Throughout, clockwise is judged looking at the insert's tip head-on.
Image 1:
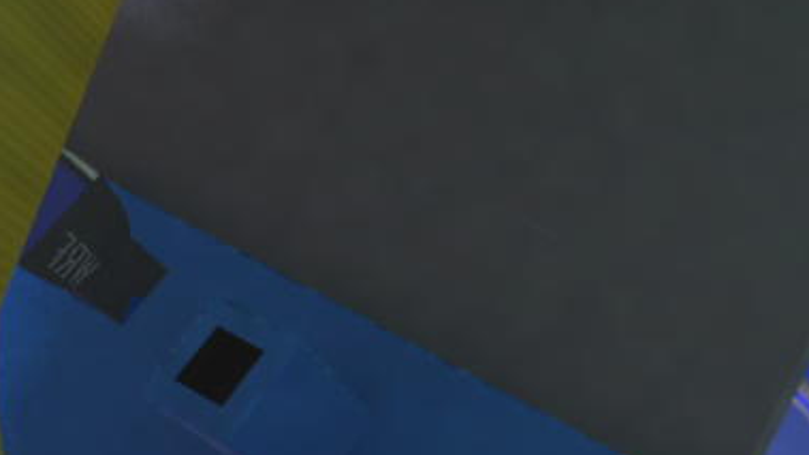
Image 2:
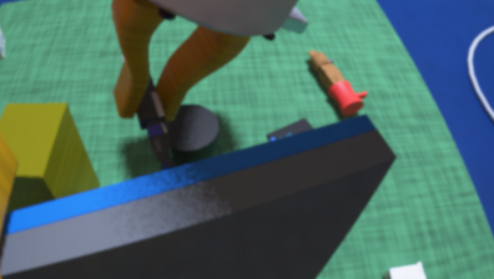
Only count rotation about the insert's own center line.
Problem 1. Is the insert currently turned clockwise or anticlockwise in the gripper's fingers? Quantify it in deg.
Anticlockwise, 25.6 degrees

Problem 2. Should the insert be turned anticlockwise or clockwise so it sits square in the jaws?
Clockwise
